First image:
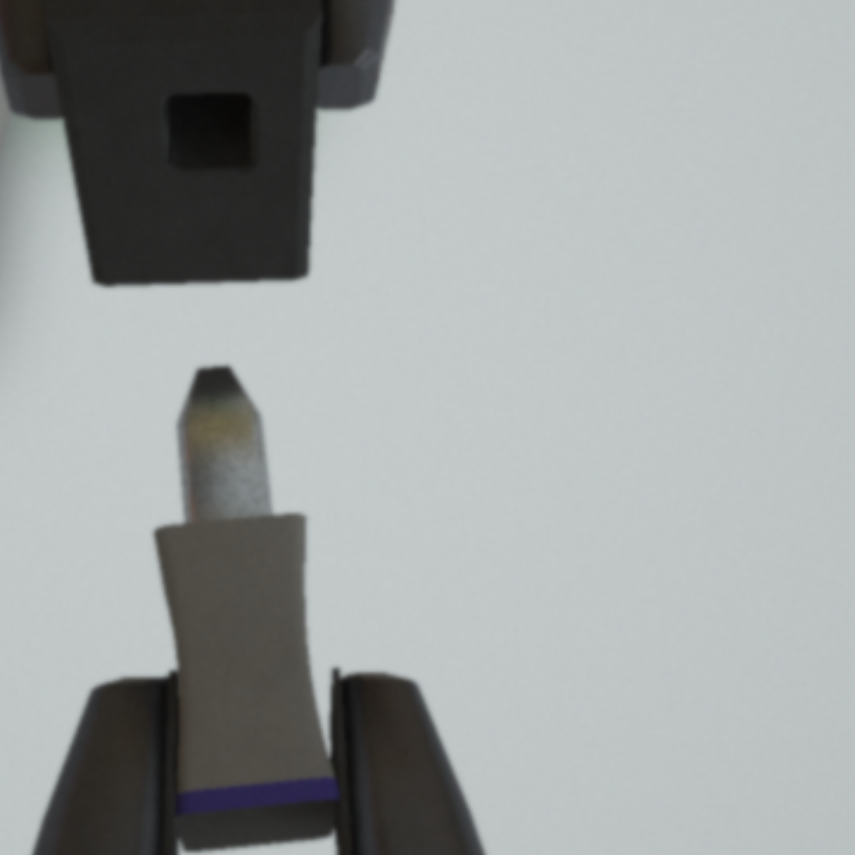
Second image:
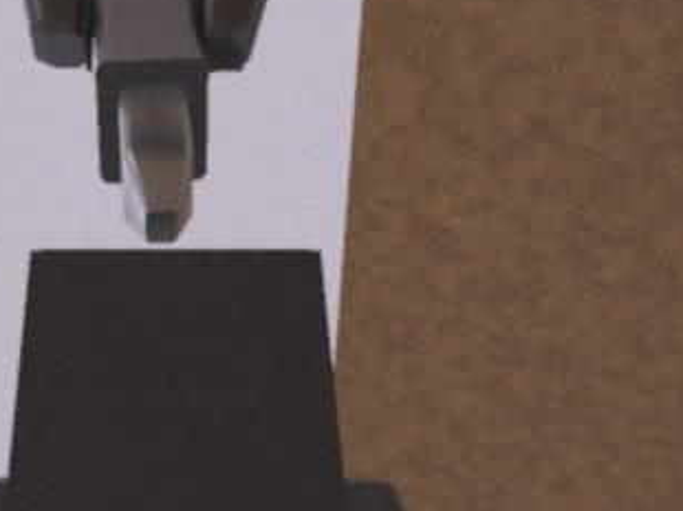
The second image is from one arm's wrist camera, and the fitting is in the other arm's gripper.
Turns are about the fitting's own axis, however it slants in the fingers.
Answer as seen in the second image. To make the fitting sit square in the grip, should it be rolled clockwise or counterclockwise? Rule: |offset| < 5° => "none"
none
